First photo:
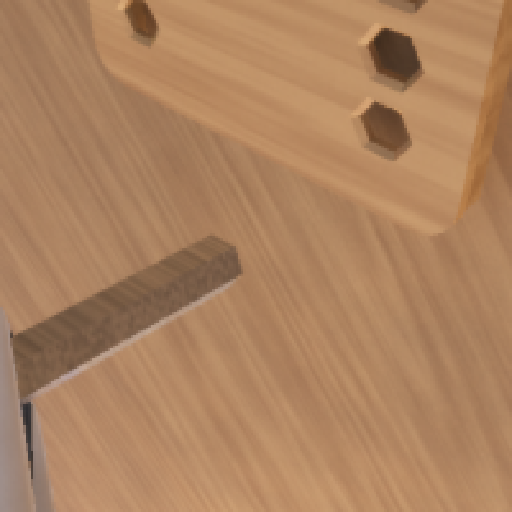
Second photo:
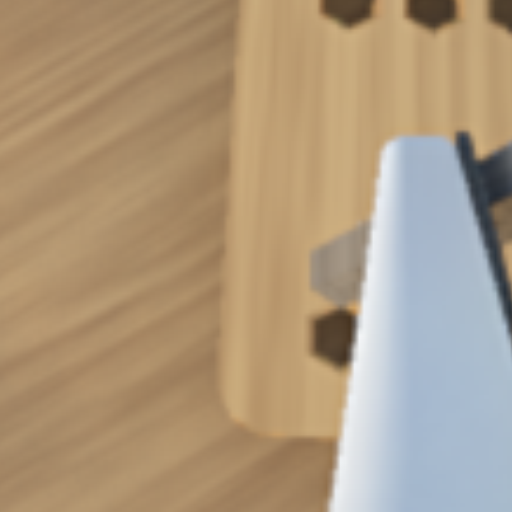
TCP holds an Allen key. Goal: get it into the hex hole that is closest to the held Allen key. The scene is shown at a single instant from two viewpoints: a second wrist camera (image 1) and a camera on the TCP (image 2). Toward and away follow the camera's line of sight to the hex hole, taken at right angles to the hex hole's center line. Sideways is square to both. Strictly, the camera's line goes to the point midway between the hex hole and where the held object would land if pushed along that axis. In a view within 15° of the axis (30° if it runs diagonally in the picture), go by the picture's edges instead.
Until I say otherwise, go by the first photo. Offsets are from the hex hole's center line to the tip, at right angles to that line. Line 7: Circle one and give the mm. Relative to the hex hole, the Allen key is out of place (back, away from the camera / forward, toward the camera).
Back, away from the camera, 3.4 mm

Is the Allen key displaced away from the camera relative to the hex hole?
Yes

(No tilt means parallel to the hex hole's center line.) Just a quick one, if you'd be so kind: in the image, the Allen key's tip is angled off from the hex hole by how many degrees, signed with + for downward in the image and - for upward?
+8°

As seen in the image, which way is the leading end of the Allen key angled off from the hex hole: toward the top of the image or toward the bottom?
bottom

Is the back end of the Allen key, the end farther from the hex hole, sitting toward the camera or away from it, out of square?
Toward the camera

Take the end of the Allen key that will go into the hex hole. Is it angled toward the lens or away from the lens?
Away from the lens

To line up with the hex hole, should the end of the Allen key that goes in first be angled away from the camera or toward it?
toward
